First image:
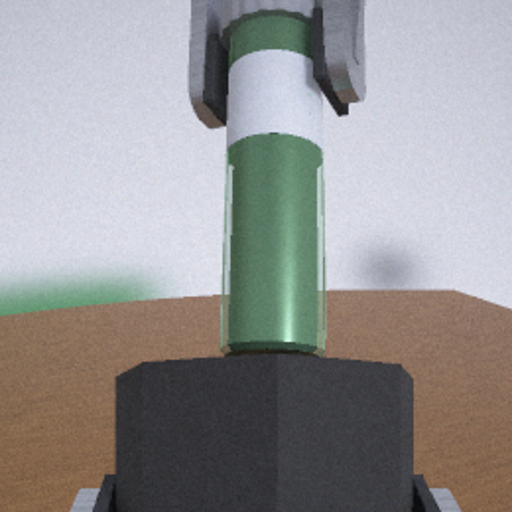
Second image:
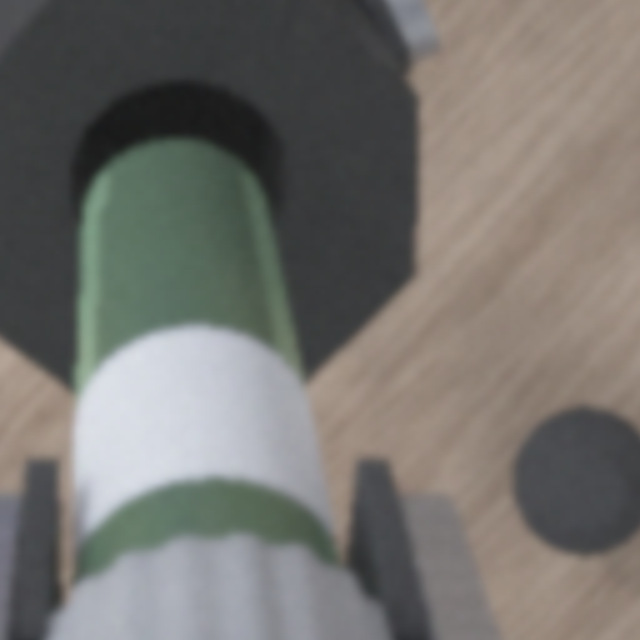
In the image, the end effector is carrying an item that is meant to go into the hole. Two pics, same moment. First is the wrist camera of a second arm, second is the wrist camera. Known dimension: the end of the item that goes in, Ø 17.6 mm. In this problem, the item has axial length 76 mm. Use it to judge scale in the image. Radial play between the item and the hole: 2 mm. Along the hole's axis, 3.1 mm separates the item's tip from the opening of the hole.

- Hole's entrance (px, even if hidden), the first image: [263, 374]
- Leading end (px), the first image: [272, 356]
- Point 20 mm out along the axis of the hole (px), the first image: [262, 256]
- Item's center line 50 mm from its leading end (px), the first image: [275, 100]
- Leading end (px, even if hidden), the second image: [175, 220]
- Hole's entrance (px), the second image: [179, 185]
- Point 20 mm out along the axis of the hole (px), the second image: [192, 271]
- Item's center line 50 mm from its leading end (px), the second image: [202, 532]
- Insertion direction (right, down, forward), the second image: [-0.03, -0.53, 0.85]
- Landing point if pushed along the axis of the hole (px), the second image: [173, 208]
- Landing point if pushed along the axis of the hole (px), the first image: [272, 375]
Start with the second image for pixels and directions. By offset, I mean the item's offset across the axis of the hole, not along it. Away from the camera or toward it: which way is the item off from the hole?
away
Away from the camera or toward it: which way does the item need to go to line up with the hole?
toward
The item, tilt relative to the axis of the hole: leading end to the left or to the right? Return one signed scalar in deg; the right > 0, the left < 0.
+1
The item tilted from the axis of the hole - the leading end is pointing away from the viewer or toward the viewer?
Toward
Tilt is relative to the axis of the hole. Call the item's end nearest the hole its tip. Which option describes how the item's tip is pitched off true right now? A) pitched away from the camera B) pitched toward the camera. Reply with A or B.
B
